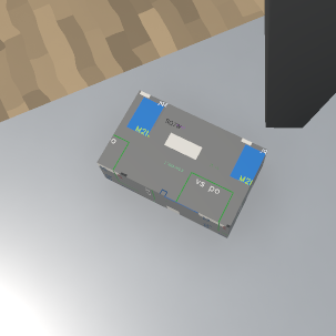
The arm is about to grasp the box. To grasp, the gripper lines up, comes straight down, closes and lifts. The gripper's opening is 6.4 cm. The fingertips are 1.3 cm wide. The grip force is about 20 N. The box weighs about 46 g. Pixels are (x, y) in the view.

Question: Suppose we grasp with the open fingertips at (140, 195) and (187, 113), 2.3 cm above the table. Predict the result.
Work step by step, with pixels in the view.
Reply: Way in: clear.
The fingers overlap it by 1.3 cm from their tips.
Width at the pads: 5.5 cm
Once gripped, the pads press on it head-on.
Weight: about 46 g
Center of mass: (183, 164), 1.4 cm horizontally from the middle of where it's gripped
The pads can hold that.
Answer: It's held firmly, and lifts cleanly.
